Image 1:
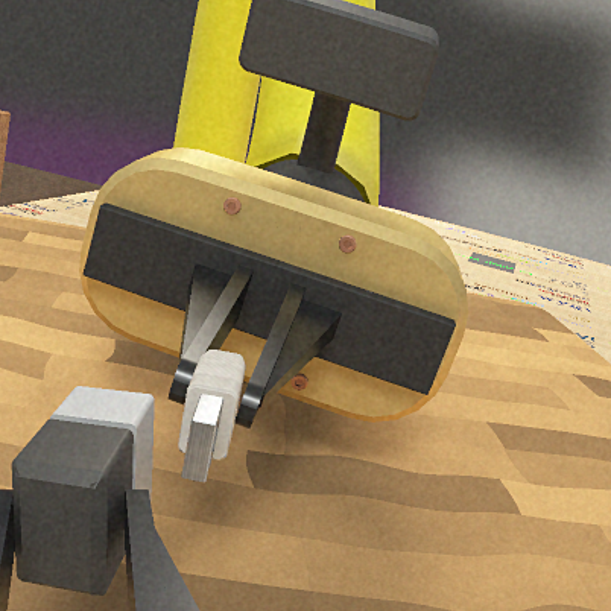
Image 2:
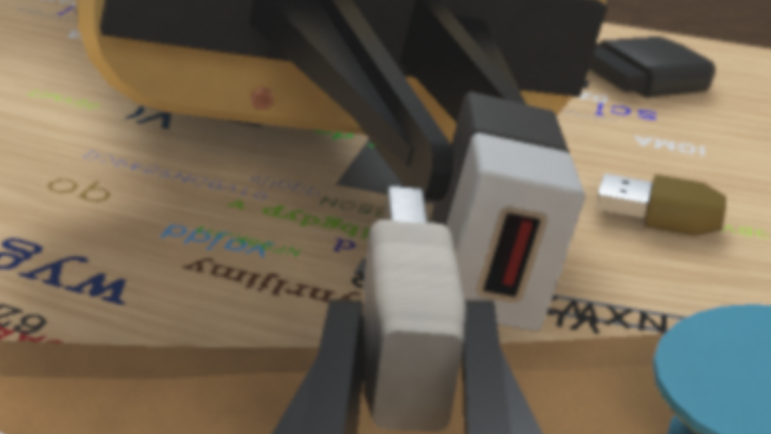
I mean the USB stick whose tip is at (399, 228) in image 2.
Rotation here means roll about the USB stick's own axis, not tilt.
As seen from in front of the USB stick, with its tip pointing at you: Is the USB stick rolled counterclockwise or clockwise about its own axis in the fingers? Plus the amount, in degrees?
counterclockwise, 8°
